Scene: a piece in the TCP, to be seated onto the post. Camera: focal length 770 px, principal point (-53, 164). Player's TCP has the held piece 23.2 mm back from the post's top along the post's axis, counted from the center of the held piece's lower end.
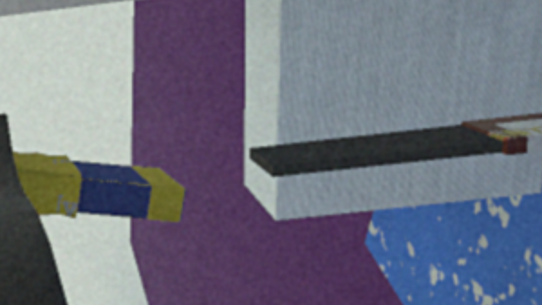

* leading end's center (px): (170, 193)
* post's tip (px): (260, 162)
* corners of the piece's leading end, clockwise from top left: (160, 167), (186, 188), (181, 223), (155, 198)
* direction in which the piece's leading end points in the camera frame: [1.00, 0.09, 0.01]
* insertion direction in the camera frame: [0.99, -0.11, -0.07]
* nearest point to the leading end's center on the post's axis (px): (154, 173)
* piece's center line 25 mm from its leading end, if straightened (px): (47, 207)
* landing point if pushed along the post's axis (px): (286, 181)
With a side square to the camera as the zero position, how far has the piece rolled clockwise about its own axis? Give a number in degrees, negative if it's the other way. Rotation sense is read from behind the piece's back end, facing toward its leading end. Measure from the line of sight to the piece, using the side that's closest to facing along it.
12
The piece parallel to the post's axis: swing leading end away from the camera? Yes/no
no
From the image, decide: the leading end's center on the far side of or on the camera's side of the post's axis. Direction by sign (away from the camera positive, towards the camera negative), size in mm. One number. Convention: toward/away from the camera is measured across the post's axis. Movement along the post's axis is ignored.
-14.4
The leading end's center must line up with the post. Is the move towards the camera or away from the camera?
away
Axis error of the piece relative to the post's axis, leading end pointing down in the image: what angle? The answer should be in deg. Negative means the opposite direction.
11
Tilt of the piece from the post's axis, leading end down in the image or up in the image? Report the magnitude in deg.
down, 11°
